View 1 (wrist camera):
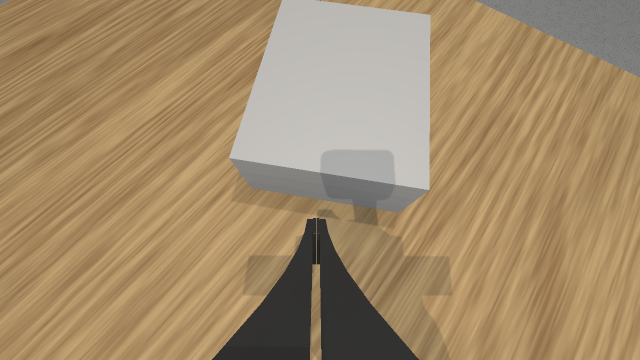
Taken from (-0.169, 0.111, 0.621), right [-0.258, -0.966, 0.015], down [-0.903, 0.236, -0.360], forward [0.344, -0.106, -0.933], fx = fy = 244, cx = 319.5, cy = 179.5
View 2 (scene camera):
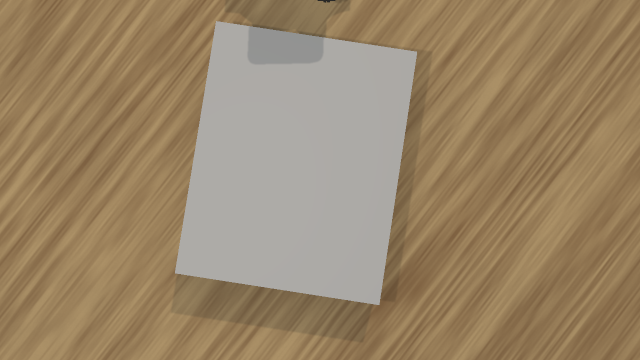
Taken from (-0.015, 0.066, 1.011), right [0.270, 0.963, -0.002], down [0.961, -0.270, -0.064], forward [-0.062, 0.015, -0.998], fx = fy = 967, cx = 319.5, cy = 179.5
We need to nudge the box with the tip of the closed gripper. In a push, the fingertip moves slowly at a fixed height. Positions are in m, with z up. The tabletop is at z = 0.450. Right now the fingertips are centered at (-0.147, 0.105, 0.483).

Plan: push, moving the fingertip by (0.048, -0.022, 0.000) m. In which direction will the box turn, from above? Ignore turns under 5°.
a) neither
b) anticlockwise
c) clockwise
a

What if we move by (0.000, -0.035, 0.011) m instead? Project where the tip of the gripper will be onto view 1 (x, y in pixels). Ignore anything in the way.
(379, 211)

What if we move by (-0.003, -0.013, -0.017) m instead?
(337, 235)
